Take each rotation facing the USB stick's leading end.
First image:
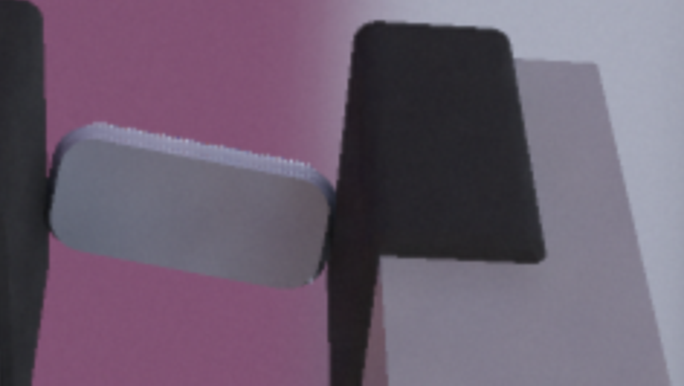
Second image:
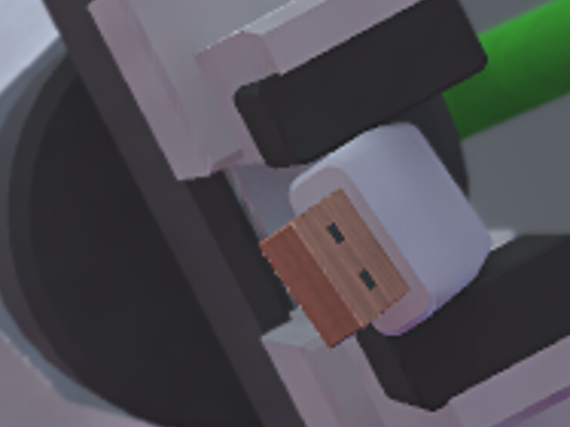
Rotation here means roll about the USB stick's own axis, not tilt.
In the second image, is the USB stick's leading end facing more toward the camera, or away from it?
toward
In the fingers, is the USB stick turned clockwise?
no
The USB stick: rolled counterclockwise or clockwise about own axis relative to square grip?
counterclockwise
